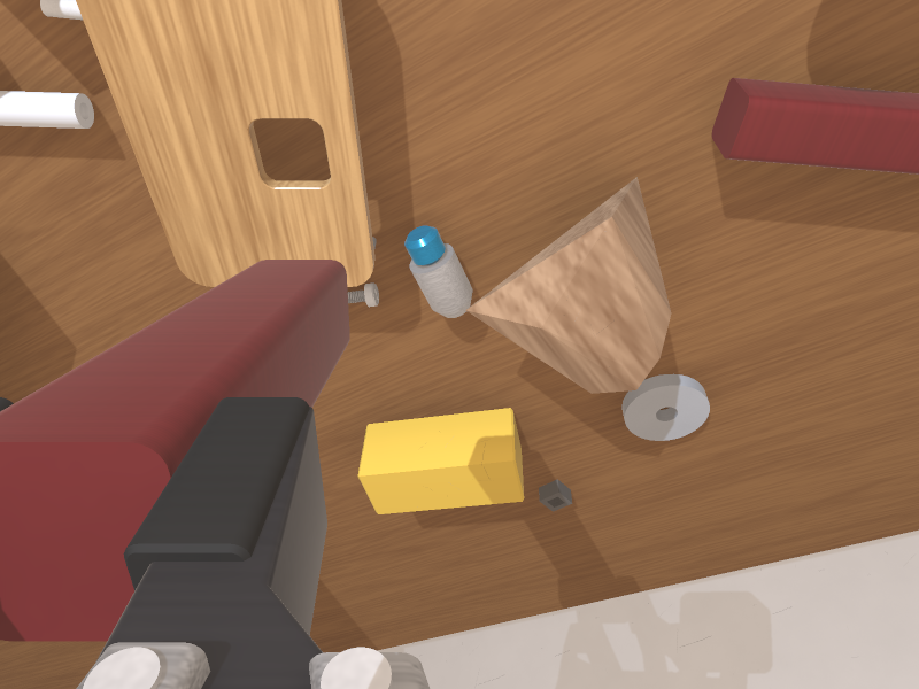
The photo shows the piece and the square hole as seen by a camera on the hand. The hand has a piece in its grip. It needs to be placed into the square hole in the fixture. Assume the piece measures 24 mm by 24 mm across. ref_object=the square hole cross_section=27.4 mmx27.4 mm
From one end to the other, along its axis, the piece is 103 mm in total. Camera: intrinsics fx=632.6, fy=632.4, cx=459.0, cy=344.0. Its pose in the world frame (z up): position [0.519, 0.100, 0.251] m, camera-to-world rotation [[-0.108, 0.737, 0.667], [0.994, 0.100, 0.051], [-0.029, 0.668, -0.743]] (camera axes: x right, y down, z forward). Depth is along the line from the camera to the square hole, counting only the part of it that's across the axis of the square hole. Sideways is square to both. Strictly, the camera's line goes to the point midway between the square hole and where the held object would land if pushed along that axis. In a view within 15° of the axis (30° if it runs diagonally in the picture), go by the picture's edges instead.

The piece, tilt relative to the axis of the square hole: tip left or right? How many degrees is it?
right, 10°

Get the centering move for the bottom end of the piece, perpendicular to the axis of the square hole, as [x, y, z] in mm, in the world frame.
[6.2, -24.6, 0.0]

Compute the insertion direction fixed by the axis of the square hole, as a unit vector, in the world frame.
[0.00, 0.00, -1.00]

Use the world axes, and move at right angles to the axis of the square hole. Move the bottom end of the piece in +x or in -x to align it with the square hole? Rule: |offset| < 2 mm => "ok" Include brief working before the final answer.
Move right ≈ -20.4 mm, along [0.38, 0.92, 0.00]
Move away from the camera ≈ 15.2 mm, along [0.92, -0.38, 0.00]
x: -20.4 × 0.38 + 15.2 × 0.92 = 6.2 mm
=> +x

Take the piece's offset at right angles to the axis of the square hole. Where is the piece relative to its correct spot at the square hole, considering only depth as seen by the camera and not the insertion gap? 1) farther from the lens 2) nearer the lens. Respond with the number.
2

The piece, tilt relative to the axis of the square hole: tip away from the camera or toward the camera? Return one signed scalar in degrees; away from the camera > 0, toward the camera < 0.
+22

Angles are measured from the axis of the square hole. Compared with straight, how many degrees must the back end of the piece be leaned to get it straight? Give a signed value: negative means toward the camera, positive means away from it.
+22°

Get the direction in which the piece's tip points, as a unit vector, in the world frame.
[0.41, 0.02, -0.91]

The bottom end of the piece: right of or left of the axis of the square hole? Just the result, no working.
right

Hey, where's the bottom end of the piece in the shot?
[302, 305]

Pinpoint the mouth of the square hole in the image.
[290, 155]

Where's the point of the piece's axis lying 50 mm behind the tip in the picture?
[237, 371]

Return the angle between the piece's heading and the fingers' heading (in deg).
9°

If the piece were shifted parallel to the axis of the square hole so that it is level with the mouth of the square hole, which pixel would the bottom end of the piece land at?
[356, 147]

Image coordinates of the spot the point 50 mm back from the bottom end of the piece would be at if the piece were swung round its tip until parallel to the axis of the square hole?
[248, 460]

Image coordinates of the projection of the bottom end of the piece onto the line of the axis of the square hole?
[209, 314]
